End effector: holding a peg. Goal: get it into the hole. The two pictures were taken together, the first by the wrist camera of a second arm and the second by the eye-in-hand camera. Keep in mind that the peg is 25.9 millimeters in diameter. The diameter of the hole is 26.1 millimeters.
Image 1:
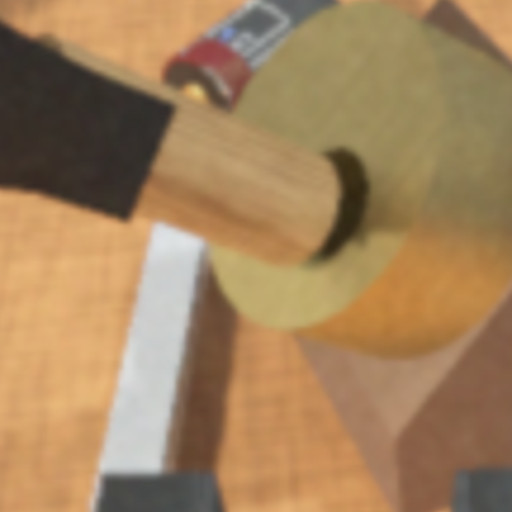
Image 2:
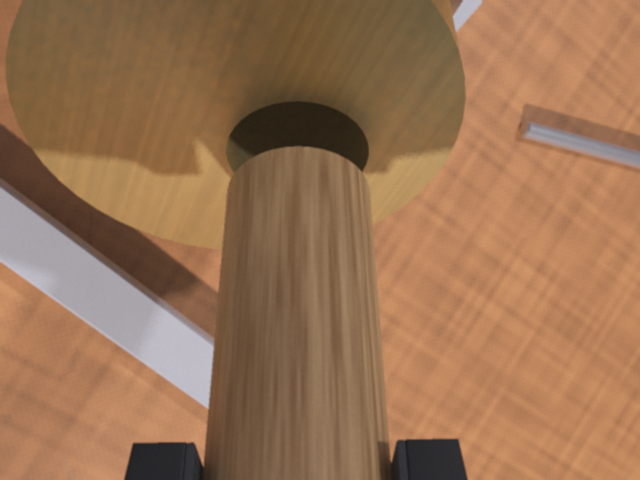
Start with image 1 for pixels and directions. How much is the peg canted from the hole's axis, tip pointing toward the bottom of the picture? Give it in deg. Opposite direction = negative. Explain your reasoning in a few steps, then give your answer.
Tip at [296, 210]
30 mm back along its center line: [187, 165]
If it were straight, that would be at [185, 169]
The difference has a component of 4.0 px toward the top of the picture
At about 4.99 px/mm, that's 4.0 / 4.99 = 0.8 mm
Its back end leans asin(0.8 / 30) = 2° that way, so its tip points toward the bottom of the picture
=> +2
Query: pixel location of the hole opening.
[327, 204]
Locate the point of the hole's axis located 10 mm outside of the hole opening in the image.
[293, 191]
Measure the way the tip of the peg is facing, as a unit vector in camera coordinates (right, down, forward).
[0.70, 0.35, 0.63]
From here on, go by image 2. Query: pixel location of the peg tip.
[298, 197]
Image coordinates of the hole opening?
[297, 154]
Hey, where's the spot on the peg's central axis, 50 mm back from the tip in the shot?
[297, 468]
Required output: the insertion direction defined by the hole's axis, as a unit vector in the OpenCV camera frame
[-0.02, -0.80, 0.60]
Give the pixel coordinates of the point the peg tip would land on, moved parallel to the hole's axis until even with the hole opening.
[298, 167]
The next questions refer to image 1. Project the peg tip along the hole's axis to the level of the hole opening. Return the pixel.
[321, 219]
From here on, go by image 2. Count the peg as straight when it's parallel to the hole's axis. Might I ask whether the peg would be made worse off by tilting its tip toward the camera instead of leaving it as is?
No
